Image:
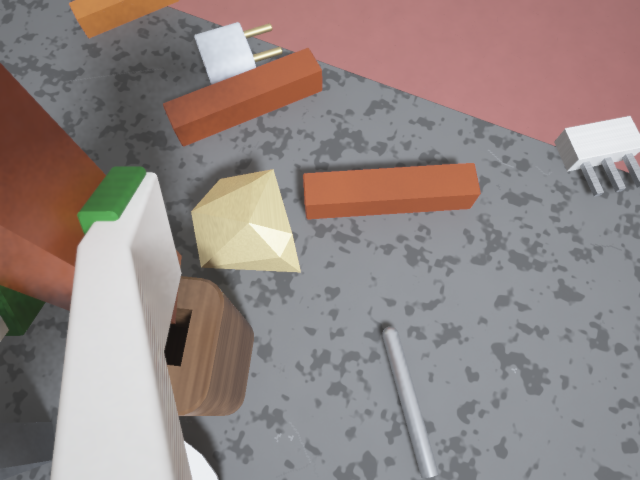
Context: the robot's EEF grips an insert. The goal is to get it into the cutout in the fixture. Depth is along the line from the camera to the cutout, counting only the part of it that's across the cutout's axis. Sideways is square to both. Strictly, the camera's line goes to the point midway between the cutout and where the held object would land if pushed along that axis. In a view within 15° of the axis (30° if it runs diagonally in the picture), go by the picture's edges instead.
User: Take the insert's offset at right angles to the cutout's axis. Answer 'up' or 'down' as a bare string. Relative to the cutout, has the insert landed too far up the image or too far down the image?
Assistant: up
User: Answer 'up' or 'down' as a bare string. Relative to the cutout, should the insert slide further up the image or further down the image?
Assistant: down
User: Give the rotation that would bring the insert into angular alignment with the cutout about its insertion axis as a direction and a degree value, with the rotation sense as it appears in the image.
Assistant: clockwise 6.8 deg
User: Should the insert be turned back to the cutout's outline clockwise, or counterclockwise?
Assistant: clockwise
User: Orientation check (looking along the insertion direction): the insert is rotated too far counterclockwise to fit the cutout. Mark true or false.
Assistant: True
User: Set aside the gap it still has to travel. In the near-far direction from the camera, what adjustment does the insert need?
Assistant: Move it farther from the camera.
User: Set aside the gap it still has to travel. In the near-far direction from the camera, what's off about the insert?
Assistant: It's too near the camera.
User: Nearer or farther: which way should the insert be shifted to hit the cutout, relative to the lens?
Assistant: Farther
